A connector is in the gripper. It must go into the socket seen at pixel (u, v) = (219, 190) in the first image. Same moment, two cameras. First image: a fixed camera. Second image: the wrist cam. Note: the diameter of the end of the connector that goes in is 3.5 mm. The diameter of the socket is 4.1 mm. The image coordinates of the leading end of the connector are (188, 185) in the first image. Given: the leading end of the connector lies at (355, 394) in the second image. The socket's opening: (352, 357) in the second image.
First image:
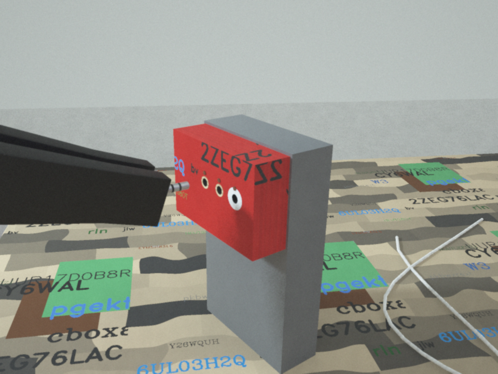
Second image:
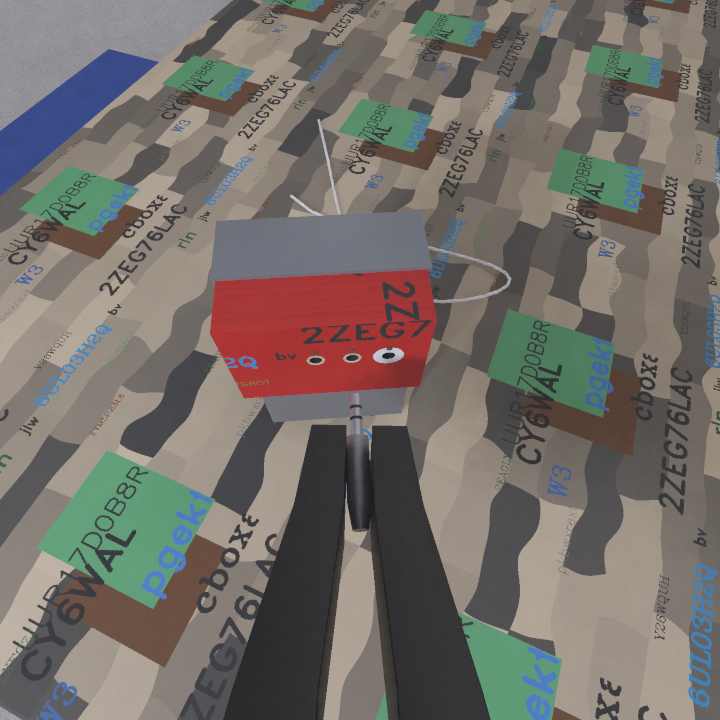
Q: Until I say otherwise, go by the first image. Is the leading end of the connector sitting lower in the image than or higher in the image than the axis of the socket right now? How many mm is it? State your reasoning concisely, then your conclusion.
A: Leading end at (188, 185), socket at (219, 190)
Gap along the axis ≈ 16.1 mm
Pushed straight in, it lands at (219, 177)
Its miss has a component of 12.5 px toward the top of the picture
Scale that way ≈ 2.21 px/mm
Offset = 12.5 / 2.21 = 5.7 mm
Answer: higher, 5.7 mm
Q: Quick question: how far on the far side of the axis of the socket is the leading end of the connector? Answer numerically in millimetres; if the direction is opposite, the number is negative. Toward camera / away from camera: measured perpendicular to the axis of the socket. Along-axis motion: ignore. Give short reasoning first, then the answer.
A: The first image: leading end at (188, 185), socket at (219, 190)
The second image: leading end at (355, 394), socket at (352, 357)
Let g be the gap along the axis, d the offset away from the first image's camera, and s the offset downward in the first image
s ≈ -5.6 mm
In the first image it looks 12.3 mm out along the axis: 0.85 g + 0.52 d + 0.01 s = 12.3
In the second image it looks 0.0 mm across the axis (right is positive): -0.91 d + 0.41 s = 0.0
Solving: g = 16.1 mm, d = -2.5 mm
Answer: -2.5
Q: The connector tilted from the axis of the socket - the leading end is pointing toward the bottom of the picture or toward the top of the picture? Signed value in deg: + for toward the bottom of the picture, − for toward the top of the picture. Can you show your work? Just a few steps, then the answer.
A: Leading end at (188, 185)
10 mm back along its center line: (167, 189)
If it were straight, that would be at (167, 190)
The difference has a component of 1.0 px toward the top of the picture
At about 2.38 px/mm, that's 1.0 / 2.38 = 0.4 mm
Its tail end leans asin(0.4 / 10) = 2° that way, so its leading end points toward the bottom of the picture
Answer: 2
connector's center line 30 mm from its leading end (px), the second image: (359, 495)
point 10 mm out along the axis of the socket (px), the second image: (354, 385)
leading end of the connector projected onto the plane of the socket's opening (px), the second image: (351, 348)
